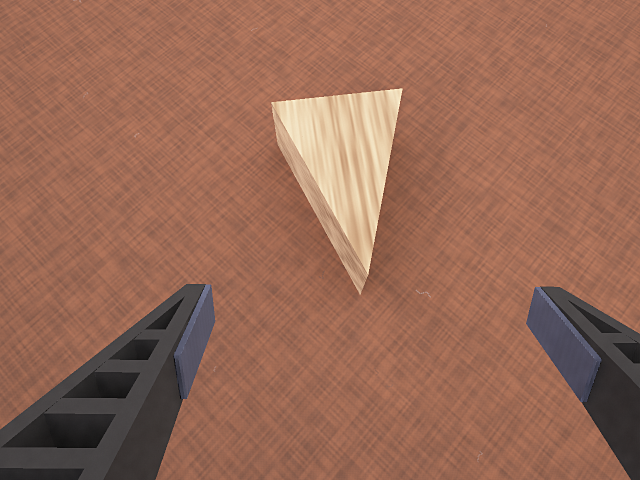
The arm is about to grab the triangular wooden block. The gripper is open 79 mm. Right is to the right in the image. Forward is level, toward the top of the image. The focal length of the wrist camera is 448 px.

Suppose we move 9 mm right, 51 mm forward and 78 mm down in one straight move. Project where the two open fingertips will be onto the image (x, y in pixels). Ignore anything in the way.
[280, 228] and [454, 230]

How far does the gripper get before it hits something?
All the way

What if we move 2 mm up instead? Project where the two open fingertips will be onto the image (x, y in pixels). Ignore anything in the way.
[211, 301] and [533, 303]

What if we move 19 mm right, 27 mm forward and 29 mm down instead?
[298, 242] and [535, 244]

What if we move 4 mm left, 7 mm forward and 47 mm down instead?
[233, 309] and [456, 311]

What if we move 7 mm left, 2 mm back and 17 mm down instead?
[202, 323] and [480, 325]

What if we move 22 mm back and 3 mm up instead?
[203, 395] and [550, 398]

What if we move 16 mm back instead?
[208, 371] and [540, 373]

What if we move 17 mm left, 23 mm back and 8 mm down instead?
[146, 402] and [464, 404]

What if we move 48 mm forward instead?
[227, 138] and [503, 140]
